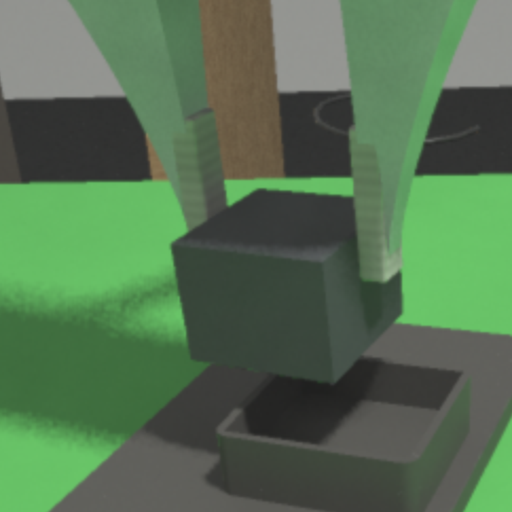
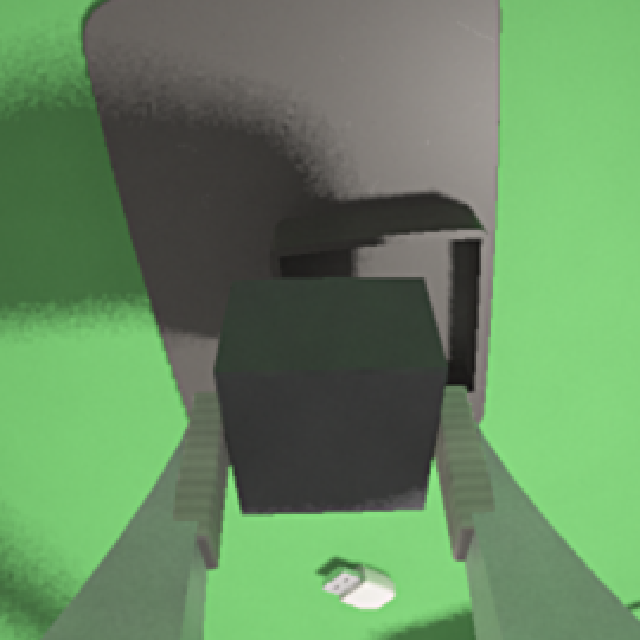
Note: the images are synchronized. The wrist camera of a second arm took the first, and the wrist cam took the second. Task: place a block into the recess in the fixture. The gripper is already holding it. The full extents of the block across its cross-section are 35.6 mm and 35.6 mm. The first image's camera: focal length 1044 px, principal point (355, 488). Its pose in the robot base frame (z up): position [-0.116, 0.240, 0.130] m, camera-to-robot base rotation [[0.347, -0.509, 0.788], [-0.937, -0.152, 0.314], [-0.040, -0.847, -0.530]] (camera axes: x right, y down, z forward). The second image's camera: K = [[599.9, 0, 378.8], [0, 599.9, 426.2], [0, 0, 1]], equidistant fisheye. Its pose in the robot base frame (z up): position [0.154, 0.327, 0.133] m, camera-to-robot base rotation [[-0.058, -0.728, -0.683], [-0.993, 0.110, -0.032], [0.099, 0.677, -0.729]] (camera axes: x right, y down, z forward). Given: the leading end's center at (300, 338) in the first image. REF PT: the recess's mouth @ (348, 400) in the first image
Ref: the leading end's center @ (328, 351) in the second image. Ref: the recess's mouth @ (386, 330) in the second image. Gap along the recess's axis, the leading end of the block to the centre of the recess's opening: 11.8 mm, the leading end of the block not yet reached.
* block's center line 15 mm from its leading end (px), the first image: (292, 275)
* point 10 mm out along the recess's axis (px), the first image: (346, 359)
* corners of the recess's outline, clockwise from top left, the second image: (278, 256), (482, 237), (474, 392), (305, 410)
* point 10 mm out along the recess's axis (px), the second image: (391, 356)
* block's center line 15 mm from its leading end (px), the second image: (330, 402)
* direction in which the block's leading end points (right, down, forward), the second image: [-0.08, -0.71, 0.70]
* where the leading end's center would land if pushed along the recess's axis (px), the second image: (327, 320)
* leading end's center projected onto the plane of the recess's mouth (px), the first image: (303, 385)
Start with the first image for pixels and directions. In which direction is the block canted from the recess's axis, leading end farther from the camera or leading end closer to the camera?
farther
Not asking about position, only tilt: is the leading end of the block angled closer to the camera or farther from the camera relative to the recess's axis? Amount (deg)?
2° farther
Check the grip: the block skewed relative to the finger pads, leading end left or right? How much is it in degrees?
0°
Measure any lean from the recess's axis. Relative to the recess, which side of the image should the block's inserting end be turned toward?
Left
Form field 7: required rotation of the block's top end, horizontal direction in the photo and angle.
Right, 2°
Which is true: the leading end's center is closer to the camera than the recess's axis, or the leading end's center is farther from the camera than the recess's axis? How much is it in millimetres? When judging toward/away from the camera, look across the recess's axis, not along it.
8.9 mm farther
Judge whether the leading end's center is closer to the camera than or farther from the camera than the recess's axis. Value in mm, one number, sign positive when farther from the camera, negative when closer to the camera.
8.9
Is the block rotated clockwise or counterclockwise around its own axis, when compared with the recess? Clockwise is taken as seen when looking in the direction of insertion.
clockwise
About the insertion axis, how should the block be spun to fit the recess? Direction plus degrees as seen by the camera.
CCW 6°
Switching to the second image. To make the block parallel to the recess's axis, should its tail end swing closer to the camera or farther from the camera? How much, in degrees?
2° closer
